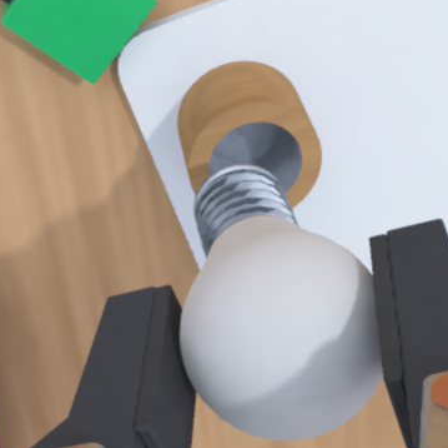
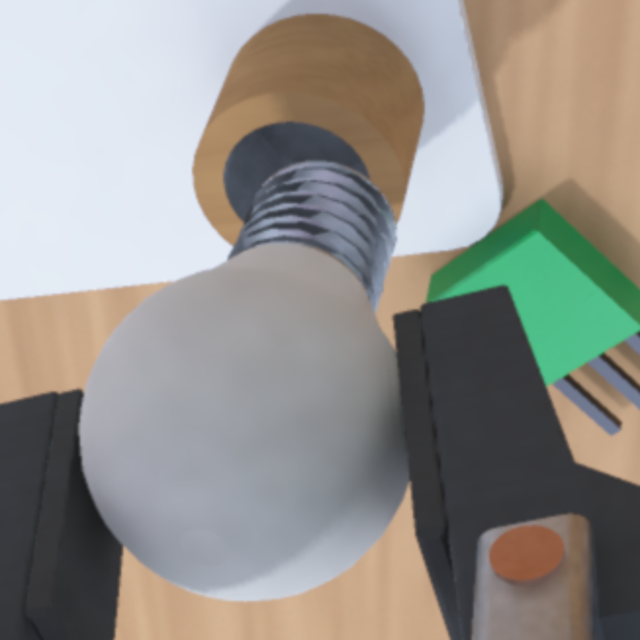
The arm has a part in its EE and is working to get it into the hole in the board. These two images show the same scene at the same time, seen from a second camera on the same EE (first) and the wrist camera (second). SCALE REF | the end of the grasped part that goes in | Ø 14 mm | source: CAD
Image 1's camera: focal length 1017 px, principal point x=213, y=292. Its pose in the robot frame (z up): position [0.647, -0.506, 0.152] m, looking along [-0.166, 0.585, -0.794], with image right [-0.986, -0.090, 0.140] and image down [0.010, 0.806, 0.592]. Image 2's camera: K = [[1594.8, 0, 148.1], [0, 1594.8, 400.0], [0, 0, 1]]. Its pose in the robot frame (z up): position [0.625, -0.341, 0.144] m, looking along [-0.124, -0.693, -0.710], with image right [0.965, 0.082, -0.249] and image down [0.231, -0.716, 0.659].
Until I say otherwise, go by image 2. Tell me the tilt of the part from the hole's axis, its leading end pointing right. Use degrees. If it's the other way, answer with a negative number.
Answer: 2
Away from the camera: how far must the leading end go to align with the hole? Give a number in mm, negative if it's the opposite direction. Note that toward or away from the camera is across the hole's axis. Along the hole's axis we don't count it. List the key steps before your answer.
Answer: Image 2: leading end at x=324, y=222, hole at x=296, y=186
Image 1: leading end at x=238, y=202, hole at x=255, y=165
Let g be the gap along the axis, d the offset away from image 2's camera, and s the offset to the right in image 2
s ≈ 3.5 mm
In image 2 it looks 2.3 mm out along the axis: 0.59 g + 0.81 d - 0.02 s = 2.3
In image 1 it looks 4.3 mm out along the axis: 0.52 g - 0.75 d - 0.41 s = 4.3
Solving: g = 7.4 mm, d = -2.5 mm
Answer: 2.5
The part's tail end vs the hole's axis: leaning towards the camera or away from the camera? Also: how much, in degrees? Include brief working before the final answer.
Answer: If it were straight, the part would be seen about 37° from end-on
It's seen about 35° from end-on
Its tail end leans 37 - 35 = 2° towards the camera, so its leading end points away from the camera
Answer: Towards, 2 deg
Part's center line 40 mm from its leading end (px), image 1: x=303, y=388
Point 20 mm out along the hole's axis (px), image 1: x=280, y=236
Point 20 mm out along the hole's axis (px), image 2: x=255, y=315
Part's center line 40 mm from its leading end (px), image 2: x=215, y=518
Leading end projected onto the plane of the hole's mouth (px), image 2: x=338, y=177
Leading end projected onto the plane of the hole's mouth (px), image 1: x=230, y=176
